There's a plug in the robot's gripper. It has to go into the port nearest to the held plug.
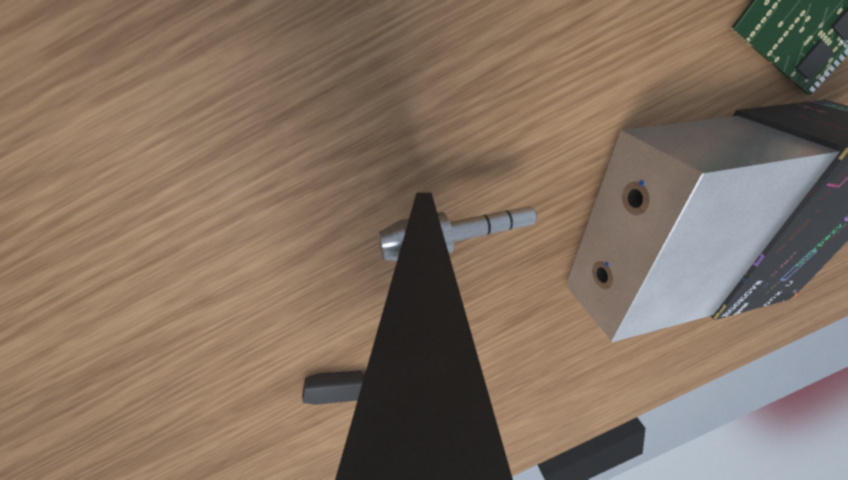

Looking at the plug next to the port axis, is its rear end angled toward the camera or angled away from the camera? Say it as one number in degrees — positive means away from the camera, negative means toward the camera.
-1
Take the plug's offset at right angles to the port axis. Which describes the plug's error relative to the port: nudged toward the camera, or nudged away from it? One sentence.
It's nudged toward the camera.
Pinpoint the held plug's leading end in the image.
(533, 214)
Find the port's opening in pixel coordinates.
(635, 198)
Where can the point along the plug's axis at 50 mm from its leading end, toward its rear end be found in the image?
(381, 246)
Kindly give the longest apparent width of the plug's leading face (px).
14 px
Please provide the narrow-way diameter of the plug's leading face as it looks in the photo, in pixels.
7 px
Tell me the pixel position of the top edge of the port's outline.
(633, 188)
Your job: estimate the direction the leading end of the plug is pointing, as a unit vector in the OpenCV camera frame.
[0.95, -0.20, 0.23]
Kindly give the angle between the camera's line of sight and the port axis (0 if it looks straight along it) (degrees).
46°
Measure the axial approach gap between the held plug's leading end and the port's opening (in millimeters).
41 mm
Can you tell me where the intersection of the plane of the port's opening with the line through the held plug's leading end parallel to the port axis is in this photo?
(638, 196)
